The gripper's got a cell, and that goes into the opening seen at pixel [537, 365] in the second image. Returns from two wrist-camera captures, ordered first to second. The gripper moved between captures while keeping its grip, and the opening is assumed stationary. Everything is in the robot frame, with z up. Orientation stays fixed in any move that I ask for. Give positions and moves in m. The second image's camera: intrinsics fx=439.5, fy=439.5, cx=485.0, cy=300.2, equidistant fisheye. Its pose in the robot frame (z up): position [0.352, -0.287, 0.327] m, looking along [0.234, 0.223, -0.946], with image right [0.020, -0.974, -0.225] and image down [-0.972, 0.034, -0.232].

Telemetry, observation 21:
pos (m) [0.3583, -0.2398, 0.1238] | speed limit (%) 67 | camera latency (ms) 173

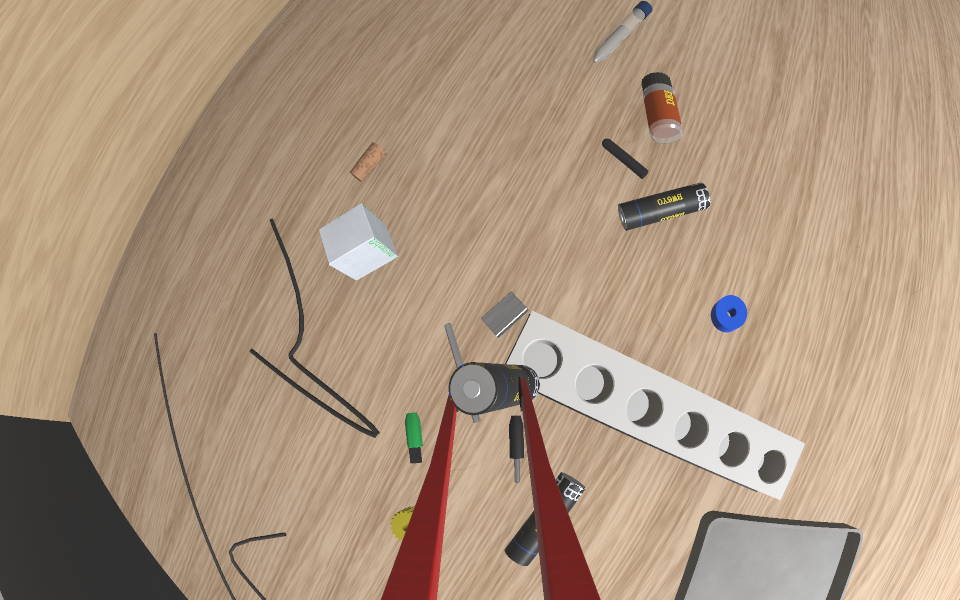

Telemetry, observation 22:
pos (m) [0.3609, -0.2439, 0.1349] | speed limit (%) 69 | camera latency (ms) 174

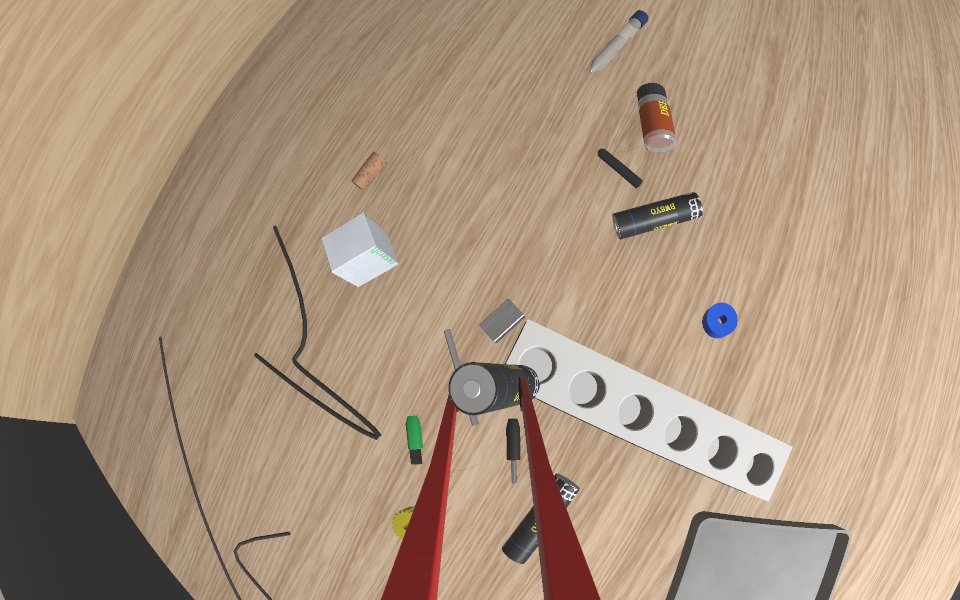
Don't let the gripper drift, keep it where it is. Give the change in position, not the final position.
[0.0000, 0.0000, 0.0000]
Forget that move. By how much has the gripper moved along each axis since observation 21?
[0.0026, -0.0041, 0.0111]
